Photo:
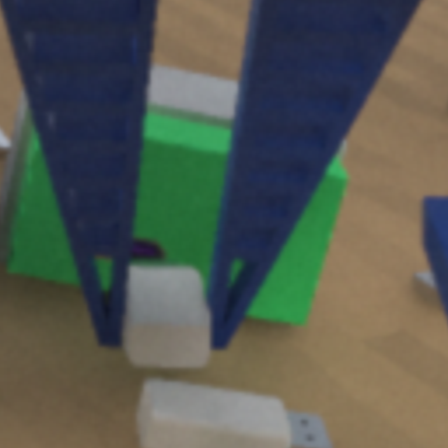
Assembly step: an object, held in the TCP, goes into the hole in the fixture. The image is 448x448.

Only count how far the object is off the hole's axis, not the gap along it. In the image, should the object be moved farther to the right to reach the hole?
No
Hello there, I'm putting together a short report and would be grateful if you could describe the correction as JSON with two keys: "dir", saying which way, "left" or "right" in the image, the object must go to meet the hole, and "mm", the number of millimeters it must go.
{"dir": "left", "mm": 4.7}
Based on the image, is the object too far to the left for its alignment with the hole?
No
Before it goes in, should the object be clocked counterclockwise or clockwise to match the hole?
clockwise
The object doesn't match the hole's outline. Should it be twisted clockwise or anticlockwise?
clockwise
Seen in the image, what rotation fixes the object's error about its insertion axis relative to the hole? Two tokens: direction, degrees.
clockwise 10
